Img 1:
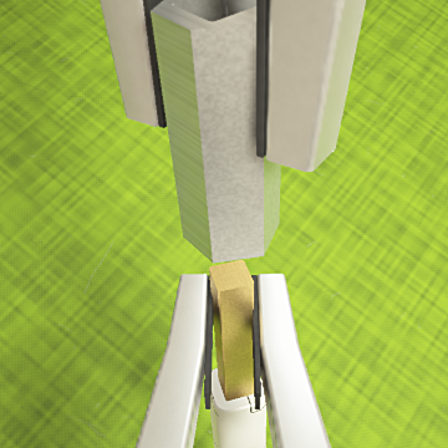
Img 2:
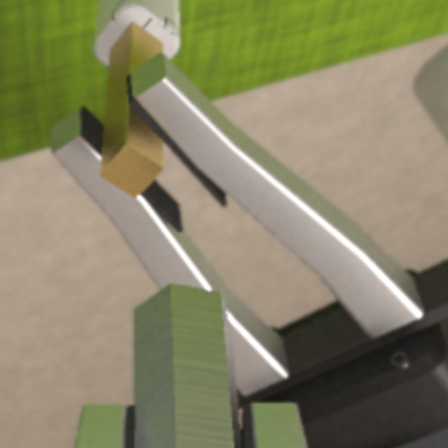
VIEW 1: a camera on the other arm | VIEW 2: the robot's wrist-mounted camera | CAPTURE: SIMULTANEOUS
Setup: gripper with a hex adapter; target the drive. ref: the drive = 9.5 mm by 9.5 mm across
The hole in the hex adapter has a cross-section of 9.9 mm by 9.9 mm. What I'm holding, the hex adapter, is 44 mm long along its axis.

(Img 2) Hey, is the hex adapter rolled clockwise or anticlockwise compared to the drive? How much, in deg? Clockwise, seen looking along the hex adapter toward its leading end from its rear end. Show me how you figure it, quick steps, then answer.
Across its leading end, its midline runs from (136, 307) to (227, 323)
Matched to the drive, that would run from (144, 296) to (218, 334)
So it's rolled about 22° anticlockwise
Final answer: 22° anticlockwise
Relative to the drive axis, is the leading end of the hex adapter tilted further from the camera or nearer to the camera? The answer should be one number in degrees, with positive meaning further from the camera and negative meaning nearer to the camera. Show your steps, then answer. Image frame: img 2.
Leading end at (182, 315)
20 mm back along its center line: (186, 400)
If it were straight, that would be at (184, 397)
The difference has a component of 3.3 px further from the camera
At about 3.59 px/mm, that's 3.3 / 3.59 = 0.9 mm
Its rear end leans asin(0.9 / 20) = 3° that way, so its leading end points nearer to the camera
Final answer: -3
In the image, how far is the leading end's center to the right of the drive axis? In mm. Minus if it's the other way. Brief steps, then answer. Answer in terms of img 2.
Leading end at (182, 315), drive at (131, 172)
Gap along the axis ≈ 27.9 mm
Pushed straight on, it lands at (181, 221)
Its miss has a component of 50.1 px to the right
Scale that way ≈ 4.87 px/mm
Offset = 50.1 / 4.87 = 10.3 mm
Final answer: 10.3
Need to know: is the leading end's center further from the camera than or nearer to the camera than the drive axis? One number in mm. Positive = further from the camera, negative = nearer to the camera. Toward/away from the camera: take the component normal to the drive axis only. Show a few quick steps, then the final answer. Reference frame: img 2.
Img 2: leading end at (182, 315), drive at (131, 172)
Img 1: leading end at (231, 231), drive at (231, 275)
Let g be the gap along the axis, d the offset away from img 2's camera, and s the offset to the right in img 2
s ≈ 10.3 mm
In img 2 it looks 26.1 mm out along the axis: 0.59 g + 0.8 d - 0.04 s = 26.1
In img 1 it looks 8.7 mm out along the axis: 0.72 g - 0.55 d - 0.43 s = 8.7
Solving: g = 27.9 mm, d = 12.6 mm
Final answer: 12.6
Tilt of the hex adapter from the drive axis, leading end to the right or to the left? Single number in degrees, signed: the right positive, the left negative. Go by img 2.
-1
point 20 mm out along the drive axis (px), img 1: (228, 213)
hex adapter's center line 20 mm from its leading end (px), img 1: (226, 145)
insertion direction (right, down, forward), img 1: [0.06, 0.75, 0.66]
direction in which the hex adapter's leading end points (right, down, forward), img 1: [0.07, 0.71, 0.70]
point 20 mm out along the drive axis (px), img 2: (128, 237)
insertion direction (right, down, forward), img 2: [0.02, -0.76, 0.65]
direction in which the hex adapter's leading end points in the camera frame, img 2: [0.00, -0.79, 0.62]
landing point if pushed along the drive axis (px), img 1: (235, 323)
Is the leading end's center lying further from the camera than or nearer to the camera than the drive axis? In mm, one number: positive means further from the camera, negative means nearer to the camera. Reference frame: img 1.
-16.1
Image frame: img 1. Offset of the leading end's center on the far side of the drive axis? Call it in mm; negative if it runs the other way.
-16.1
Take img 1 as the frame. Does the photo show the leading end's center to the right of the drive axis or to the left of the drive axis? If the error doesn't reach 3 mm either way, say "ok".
ok
